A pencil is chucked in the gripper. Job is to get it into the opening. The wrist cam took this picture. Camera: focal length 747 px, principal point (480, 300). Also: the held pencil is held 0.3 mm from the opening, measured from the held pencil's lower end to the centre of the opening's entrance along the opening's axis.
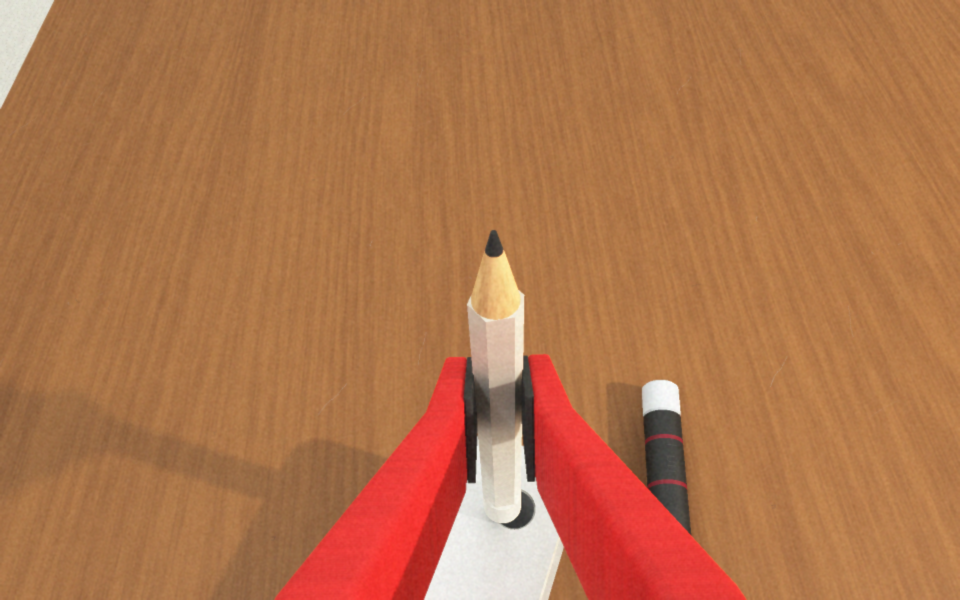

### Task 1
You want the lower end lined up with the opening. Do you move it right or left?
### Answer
right
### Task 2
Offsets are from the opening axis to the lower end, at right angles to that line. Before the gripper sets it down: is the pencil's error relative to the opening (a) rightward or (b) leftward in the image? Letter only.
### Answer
b
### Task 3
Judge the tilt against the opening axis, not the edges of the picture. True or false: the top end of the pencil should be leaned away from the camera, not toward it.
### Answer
False
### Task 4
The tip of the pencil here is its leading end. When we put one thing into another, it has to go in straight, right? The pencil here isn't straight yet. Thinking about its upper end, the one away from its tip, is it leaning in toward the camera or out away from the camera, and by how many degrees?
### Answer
Out away from the camera, 2 degrees.
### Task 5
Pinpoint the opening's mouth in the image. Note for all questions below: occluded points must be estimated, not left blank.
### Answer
(514, 508)
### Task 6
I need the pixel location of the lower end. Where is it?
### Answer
(502, 506)
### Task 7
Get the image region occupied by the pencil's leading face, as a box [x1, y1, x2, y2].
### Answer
[487, 492, 517, 520]
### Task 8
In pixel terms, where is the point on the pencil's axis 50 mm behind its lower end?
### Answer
(499, 419)
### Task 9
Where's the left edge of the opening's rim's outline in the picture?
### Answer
(494, 508)
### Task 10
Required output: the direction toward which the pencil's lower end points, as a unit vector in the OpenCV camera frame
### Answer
[0.04, 0.61, 0.79]
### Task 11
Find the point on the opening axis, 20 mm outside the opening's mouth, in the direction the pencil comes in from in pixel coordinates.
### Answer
(514, 480)
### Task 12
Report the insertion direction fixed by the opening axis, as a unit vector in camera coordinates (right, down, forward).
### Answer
[0.04, 0.59, 0.81]
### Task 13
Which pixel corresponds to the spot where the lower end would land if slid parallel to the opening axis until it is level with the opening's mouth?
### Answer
(502, 506)
